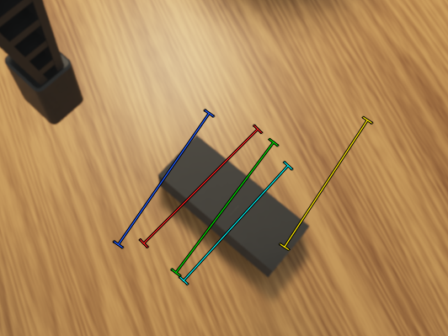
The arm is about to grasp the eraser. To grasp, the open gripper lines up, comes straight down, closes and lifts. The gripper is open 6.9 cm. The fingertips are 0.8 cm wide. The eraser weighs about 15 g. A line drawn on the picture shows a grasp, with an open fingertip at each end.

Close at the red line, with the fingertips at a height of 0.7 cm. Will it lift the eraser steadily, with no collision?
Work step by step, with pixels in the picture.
Open fingertips: (143, 243) and (257, 129)
Way in: clear.
The fingers overlap it by 0.6 cm from their tips.
Width at the pads: 2.3 cm
Once gripped, the pads press on it head-on.
Weight: about 15 g
Center of mass: (231, 204), 1.5 cm horizontally from the middle of where it's gripped
The pads can hold that.
Answer: Yes.
